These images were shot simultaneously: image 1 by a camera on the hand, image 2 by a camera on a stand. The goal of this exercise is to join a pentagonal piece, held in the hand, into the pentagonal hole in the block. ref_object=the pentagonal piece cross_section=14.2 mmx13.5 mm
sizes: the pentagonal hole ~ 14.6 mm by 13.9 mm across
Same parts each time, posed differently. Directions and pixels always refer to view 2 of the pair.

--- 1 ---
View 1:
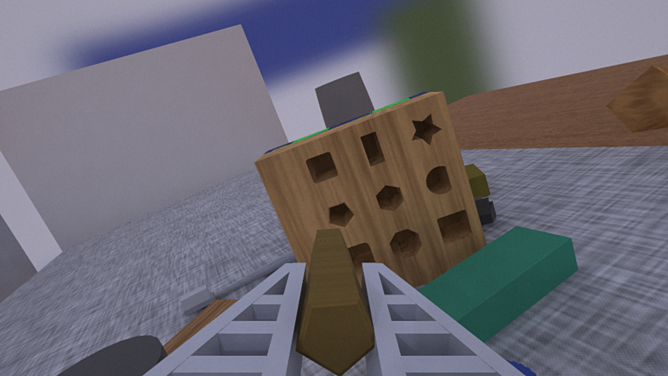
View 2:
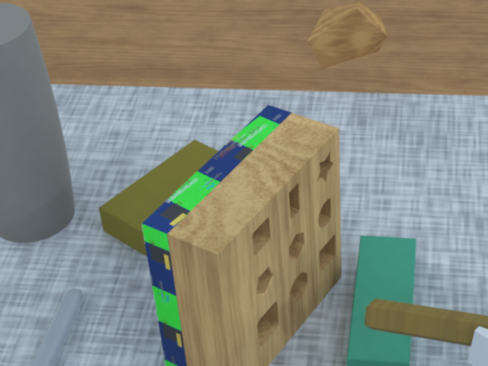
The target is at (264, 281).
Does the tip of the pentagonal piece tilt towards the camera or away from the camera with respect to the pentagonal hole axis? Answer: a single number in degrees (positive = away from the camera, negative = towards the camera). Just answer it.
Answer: 5.0

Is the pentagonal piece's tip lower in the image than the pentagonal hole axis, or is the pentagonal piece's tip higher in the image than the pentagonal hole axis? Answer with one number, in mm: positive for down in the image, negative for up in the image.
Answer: -4.7

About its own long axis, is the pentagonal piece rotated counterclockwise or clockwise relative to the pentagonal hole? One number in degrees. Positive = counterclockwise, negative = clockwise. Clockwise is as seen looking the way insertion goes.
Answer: -16.3

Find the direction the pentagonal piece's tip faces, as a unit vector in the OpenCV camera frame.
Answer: [-0.85, -0.09, 0.52]

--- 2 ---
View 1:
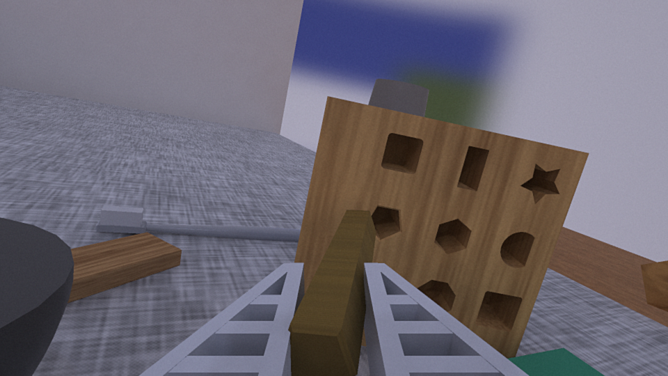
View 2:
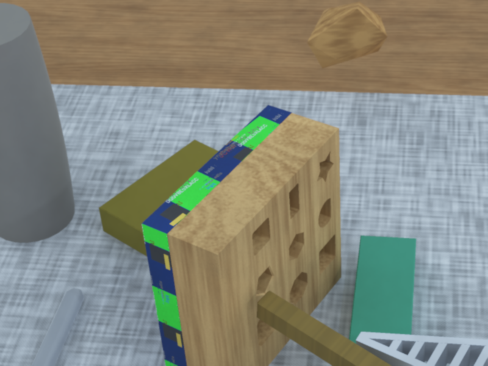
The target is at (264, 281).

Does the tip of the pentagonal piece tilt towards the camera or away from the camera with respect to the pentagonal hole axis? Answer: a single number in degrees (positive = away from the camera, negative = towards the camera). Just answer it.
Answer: 5.7

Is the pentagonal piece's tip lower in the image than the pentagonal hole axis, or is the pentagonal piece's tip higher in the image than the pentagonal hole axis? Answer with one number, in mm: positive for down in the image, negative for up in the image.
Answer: 9.4

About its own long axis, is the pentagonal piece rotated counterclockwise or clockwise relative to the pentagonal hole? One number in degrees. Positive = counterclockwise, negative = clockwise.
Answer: 11.9

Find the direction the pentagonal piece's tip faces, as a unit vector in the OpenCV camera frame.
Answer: [-0.72, -0.40, 0.56]

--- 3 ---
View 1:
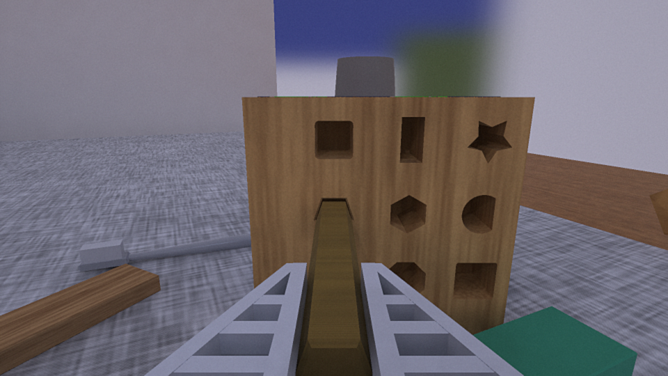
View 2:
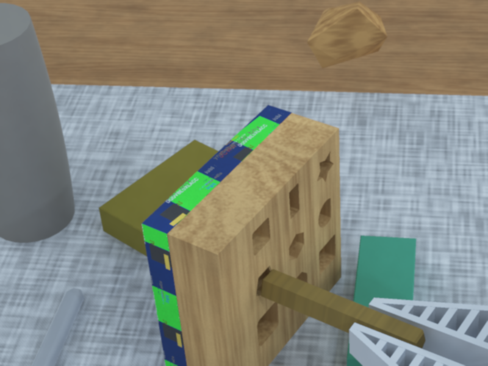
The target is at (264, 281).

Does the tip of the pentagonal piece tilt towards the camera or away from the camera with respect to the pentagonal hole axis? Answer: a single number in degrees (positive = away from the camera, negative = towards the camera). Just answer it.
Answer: 0.0

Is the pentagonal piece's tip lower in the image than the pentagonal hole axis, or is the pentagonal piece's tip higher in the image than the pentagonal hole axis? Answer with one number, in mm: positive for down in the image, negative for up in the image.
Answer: 0.0

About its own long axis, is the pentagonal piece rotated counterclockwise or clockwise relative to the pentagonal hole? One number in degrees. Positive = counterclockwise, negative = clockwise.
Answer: 0.0

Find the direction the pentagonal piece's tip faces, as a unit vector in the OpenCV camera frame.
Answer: [-0.83, -0.31, 0.47]

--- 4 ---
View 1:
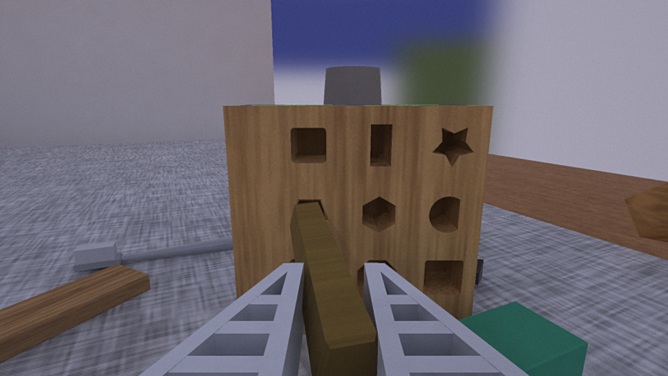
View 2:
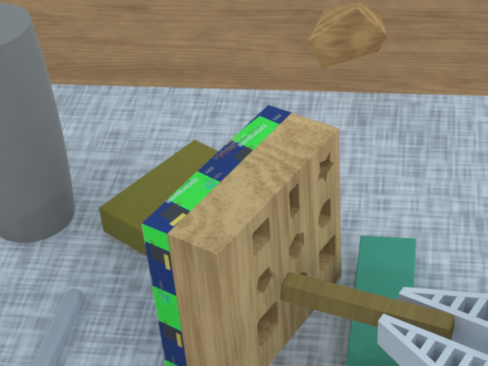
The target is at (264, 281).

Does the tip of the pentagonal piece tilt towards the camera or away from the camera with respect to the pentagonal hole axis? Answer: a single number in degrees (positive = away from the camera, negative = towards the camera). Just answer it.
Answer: -6.9

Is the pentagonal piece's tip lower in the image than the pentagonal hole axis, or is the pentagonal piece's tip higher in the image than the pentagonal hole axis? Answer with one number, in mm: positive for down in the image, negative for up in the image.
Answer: -1.7

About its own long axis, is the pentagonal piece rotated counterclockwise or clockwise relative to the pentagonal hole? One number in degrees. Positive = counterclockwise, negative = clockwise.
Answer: 4.0

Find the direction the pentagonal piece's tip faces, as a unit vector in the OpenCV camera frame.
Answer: [-0.91, -0.22, 0.35]

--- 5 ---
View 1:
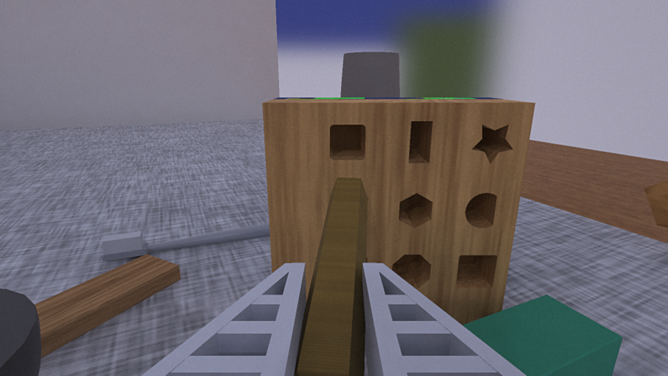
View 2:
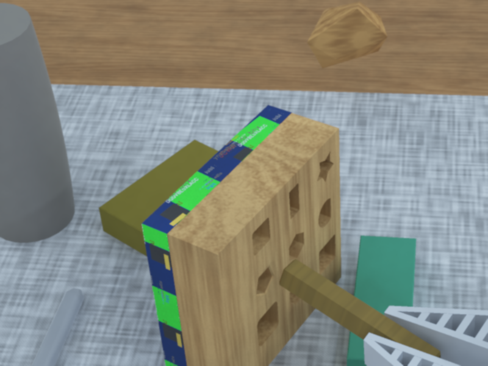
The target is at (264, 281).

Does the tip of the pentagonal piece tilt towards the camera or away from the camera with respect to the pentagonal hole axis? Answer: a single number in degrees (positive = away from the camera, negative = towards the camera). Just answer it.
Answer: -3.7

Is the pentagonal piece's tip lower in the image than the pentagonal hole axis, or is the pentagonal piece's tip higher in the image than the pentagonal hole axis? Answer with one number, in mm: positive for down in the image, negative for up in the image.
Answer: -8.5

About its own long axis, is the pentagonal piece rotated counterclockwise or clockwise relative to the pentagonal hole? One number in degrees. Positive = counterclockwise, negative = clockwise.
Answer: 0.0

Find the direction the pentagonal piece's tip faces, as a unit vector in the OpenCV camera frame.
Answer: [-0.77, -0.48, 0.42]

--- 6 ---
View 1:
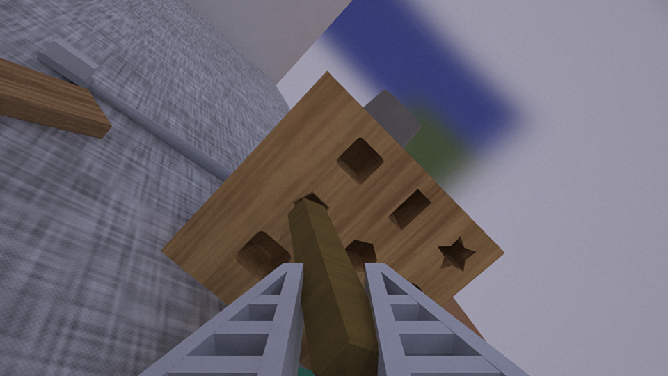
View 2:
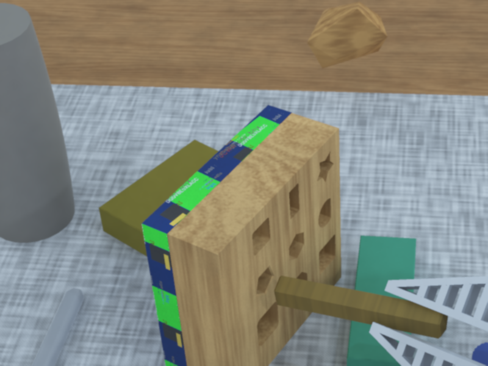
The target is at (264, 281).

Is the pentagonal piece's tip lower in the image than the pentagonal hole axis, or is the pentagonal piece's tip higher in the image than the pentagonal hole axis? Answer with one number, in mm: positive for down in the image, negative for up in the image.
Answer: 0.6

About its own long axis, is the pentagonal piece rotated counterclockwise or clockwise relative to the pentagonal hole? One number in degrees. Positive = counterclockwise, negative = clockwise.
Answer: 18.8

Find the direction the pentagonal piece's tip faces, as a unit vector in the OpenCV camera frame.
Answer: [-0.88, -0.14, 0.45]
